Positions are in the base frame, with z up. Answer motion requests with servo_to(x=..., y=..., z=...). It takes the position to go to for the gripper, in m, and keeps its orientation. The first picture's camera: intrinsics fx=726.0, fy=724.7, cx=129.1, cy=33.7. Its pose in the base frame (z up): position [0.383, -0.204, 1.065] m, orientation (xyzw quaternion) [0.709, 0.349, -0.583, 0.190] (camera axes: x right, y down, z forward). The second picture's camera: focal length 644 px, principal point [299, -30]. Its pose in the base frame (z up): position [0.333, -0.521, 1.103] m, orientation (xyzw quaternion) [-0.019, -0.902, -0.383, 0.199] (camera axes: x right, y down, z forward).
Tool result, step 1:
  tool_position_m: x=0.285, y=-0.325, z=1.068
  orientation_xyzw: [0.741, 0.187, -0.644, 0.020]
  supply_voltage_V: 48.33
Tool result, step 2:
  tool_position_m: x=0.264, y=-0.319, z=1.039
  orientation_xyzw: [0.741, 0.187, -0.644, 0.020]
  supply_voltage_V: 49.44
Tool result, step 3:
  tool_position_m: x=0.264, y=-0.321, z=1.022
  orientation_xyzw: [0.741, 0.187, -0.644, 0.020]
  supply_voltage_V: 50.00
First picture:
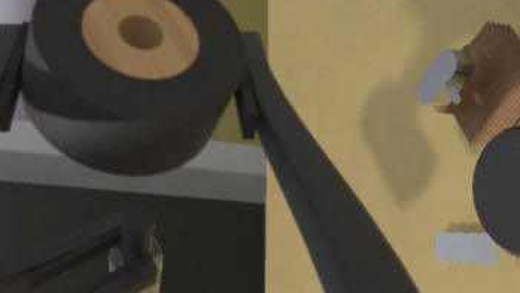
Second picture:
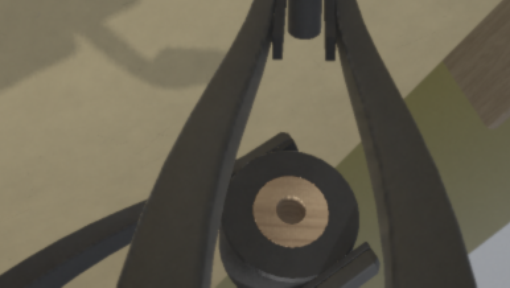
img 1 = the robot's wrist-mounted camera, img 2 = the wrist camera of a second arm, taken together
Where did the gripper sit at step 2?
x=0.264, y=-0.319, z=1.039
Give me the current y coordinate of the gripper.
-0.321 m
